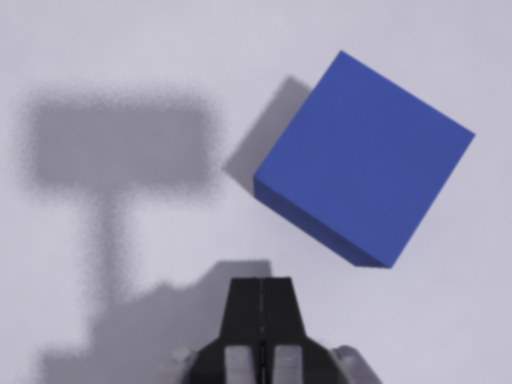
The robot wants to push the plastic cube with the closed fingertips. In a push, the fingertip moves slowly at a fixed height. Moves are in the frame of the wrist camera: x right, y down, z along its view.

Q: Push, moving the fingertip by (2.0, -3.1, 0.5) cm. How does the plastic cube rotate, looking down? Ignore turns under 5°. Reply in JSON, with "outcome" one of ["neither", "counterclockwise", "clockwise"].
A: {"outcome": "neither"}

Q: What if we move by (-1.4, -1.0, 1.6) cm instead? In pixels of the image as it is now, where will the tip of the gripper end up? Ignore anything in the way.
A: (224, 263)

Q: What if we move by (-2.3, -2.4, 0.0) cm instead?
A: (197, 232)

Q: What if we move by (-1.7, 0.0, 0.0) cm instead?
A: (213, 299)

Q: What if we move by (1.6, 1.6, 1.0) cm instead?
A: (303, 336)

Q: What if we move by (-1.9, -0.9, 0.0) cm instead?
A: (208, 273)

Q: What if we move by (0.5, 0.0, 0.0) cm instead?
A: (276, 299)

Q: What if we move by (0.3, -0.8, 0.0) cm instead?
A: (270, 276)

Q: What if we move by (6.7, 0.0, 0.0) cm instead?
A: (450, 299)
